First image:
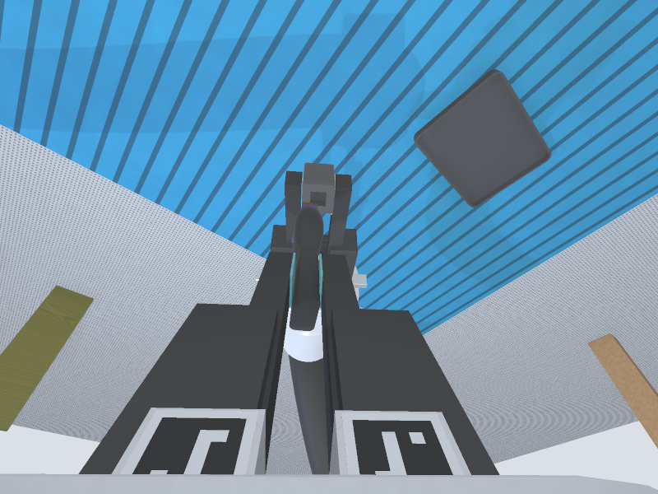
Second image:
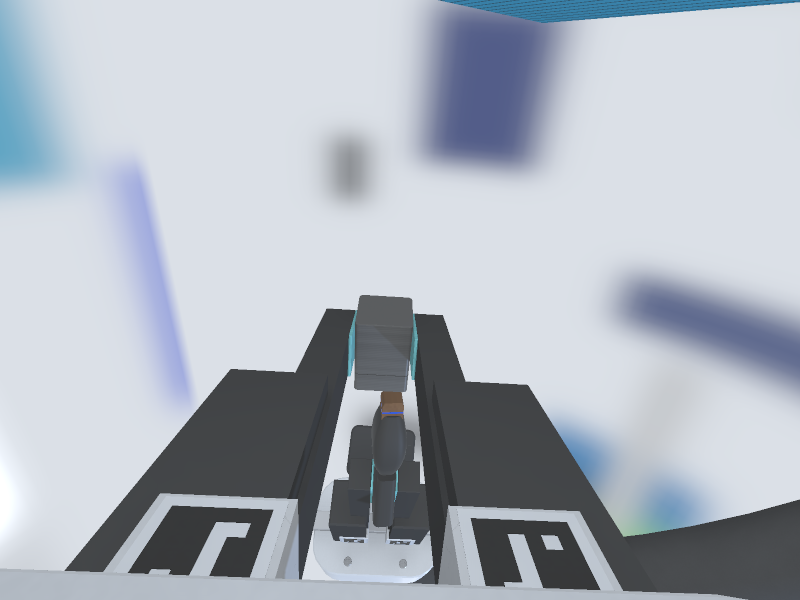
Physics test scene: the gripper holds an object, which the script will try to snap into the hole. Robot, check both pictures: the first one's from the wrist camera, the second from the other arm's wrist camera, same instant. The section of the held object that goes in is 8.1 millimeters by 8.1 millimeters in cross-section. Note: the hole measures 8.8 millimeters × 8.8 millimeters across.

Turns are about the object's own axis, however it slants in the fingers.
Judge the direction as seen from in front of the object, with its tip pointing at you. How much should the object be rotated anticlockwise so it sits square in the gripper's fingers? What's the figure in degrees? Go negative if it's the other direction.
-6.5

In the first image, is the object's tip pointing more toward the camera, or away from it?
Away
